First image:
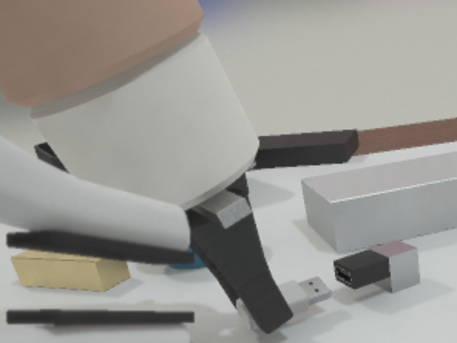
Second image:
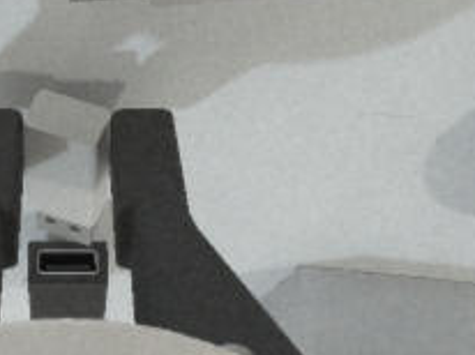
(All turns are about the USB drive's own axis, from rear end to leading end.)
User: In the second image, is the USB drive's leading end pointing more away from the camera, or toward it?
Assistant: away
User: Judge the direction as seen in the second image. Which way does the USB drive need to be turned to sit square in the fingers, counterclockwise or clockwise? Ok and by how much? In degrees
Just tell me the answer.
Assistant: counterclockwise, 21°
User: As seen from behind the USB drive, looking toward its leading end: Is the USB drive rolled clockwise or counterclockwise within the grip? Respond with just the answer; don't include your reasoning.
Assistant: clockwise
